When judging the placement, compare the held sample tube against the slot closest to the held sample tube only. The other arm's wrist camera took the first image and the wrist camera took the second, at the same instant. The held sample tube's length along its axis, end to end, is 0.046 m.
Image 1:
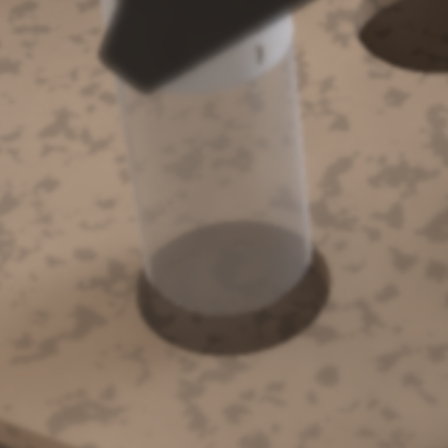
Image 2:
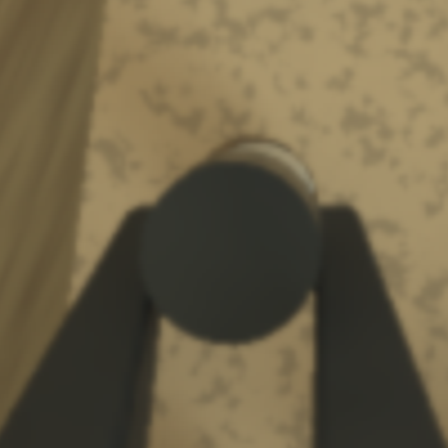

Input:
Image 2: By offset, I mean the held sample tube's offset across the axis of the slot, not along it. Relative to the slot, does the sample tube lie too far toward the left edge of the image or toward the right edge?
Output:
It lies too far toward the right edge.
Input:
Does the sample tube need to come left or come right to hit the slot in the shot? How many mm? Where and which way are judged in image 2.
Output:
Left, 0.7 mm
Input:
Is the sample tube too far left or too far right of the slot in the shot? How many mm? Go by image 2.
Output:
Right, 0.7 mm
